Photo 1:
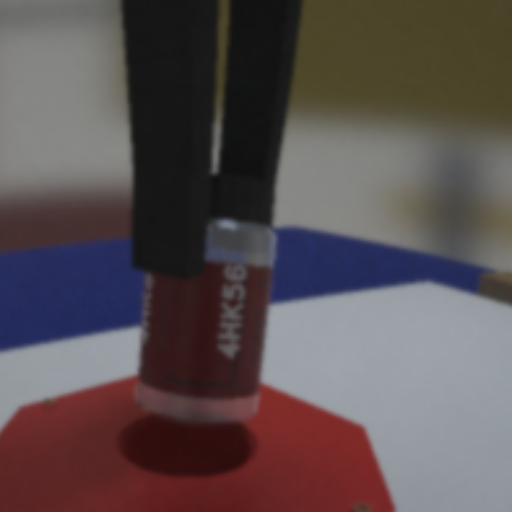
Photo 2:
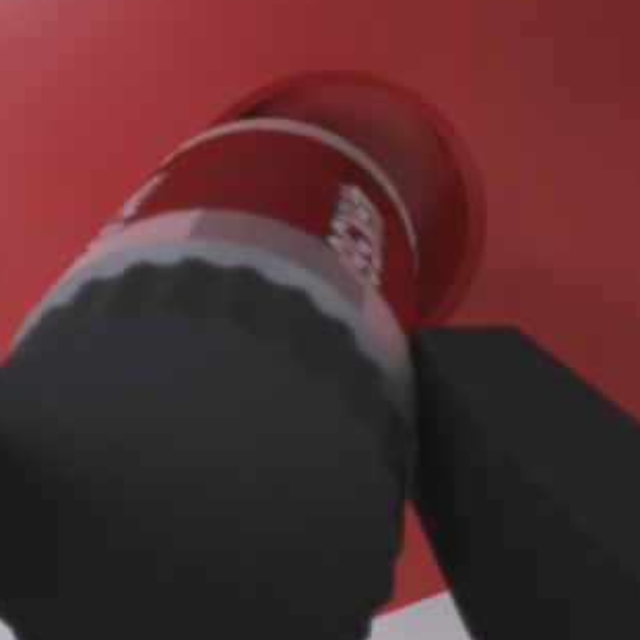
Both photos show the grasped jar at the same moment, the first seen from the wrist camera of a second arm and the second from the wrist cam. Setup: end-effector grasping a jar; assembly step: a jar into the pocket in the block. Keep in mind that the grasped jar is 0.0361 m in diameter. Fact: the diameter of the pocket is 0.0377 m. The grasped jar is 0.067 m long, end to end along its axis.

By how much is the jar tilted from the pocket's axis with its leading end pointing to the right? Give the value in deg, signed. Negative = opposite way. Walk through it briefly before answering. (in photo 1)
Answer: Leading end at [195, 409]
50 mm back along its center line: [211, 241]
If it were straight, that would be at [198, 242]
The difference has a component of 13.3 px to the right
At about 3.6 px/mm, that's 13.3 / 3.6 = 3.7 mm
Its tail end leans asin(3.7 / 50) = 4° that way, so its leading end points to the left
Answer: -4
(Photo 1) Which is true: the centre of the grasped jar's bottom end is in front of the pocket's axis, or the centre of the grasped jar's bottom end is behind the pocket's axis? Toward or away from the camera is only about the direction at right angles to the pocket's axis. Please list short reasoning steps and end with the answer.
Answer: Photo 1: leading end at [195, 409], pocket at [187, 440]
Photo 2: leading end at [270, 259], pocket at [327, 232]
Let g be the gap along the axis, d the offset away from photo 1's camera, and s the offset to the right in photo 1
s ≈ 2.2 mm
In photo 1 it looks 9.4 mm out along the axis: 0.89 g + 0.46 d = 9.4
In photo 2 it looks -7.9 mm across the axis (right is positive): -1.0 d - 0.09 s = -7.9
Solving: g = 6.6 mm, d = 7.7 mm
Answer: behind
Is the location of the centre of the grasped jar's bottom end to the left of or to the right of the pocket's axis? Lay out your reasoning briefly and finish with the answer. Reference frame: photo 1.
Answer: Leading end at [195, 409], pocket at [187, 440]
Gap along the axis ≈ 6.6 mm
Pushed straight in, it lands at [195, 429]
Its miss has a component of 7.2 px to the right
Scale that way ≈ 3.36 px/mm
Offset = 7.2 / 3.36 = 2.1 mm
Answer: right
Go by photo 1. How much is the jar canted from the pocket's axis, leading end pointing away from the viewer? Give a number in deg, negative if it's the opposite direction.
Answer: -9
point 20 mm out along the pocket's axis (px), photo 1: [189, 377]
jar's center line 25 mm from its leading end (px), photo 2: [244, 328]
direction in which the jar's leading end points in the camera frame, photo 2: [0.16, -0.37, 0.92]
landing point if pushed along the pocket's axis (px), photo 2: [267, 245]
